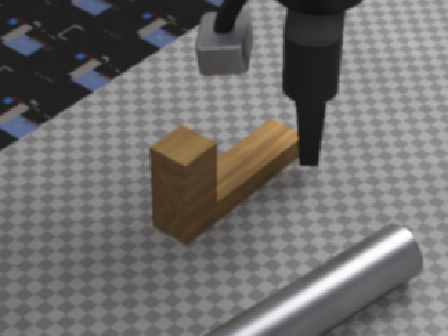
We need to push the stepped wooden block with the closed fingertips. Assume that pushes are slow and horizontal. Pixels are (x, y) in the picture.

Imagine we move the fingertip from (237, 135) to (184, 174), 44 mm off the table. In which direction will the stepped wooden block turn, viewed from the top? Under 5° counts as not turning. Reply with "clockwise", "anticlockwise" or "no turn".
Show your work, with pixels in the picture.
In the picture, it goes mostly left.
The center of mass is at (211, 177). Projected to the push's height, it's at (211, 154).
The push's line passes through the center of mass.
Pushing left, through the center of mass, slides it with almost no turn.
Answer: no turn
